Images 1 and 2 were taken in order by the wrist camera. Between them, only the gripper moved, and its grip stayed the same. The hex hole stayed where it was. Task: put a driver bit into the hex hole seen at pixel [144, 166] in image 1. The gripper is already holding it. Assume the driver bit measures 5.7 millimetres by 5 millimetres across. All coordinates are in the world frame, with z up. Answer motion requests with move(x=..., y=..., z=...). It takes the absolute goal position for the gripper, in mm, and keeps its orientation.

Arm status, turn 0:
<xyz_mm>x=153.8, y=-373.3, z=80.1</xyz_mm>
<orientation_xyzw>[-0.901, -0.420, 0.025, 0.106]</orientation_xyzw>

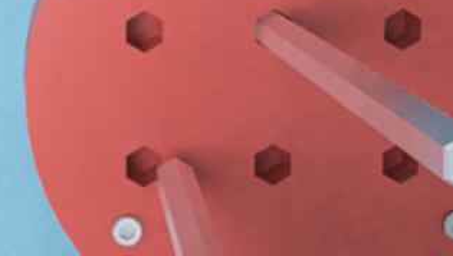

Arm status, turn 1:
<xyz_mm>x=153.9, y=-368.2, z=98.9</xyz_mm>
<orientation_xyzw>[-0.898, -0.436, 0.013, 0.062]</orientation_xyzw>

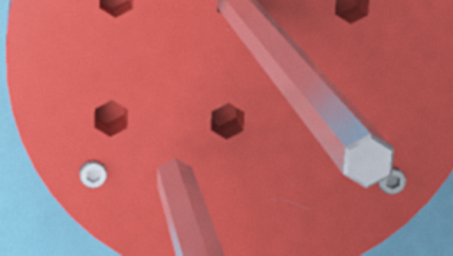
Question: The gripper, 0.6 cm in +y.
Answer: move(x=153.9, y=-362.2, z=98.9)

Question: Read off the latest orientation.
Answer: [-0.898, -0.436, 0.013, 0.062]
